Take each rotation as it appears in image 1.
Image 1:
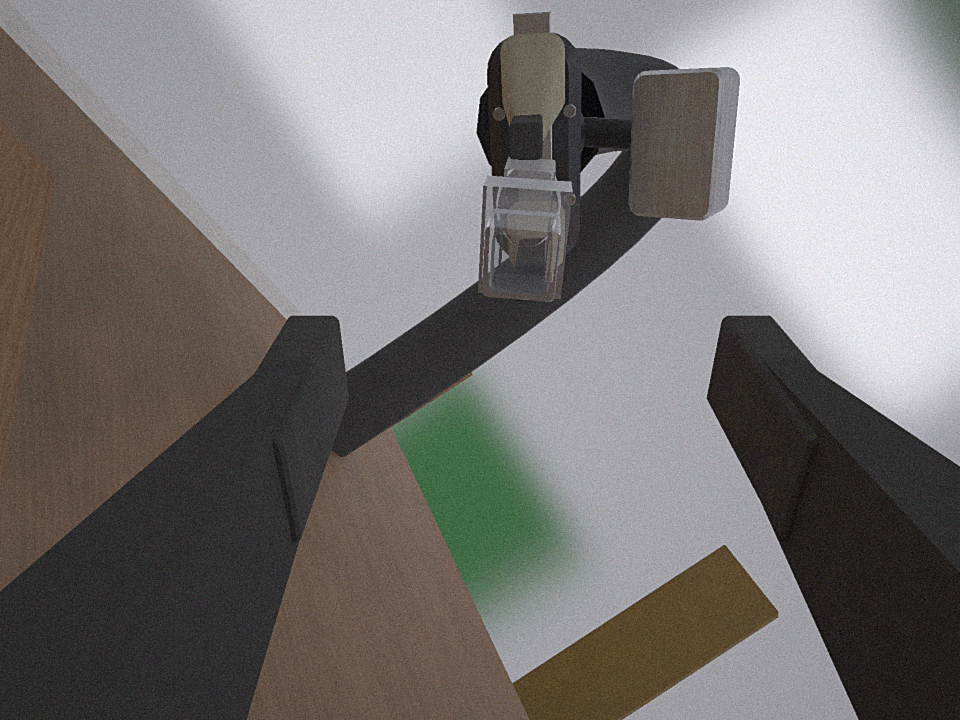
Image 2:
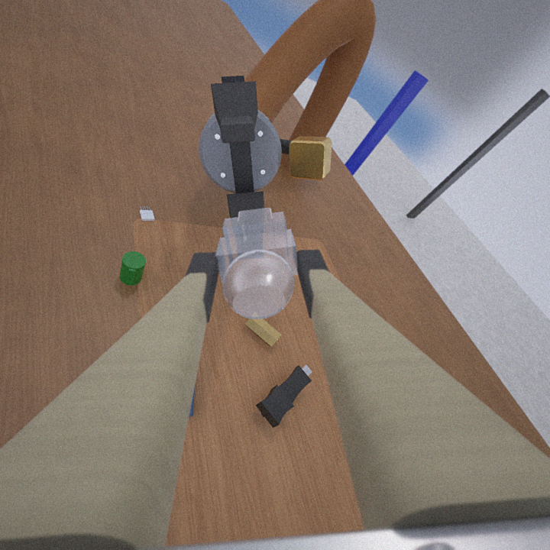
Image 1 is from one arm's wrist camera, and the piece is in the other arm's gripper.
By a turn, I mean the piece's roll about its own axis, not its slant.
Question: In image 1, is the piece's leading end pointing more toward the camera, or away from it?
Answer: Toward

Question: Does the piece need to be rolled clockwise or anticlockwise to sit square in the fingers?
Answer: Anticlockwise

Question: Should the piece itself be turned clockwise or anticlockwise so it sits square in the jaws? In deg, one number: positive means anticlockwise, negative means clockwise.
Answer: 6
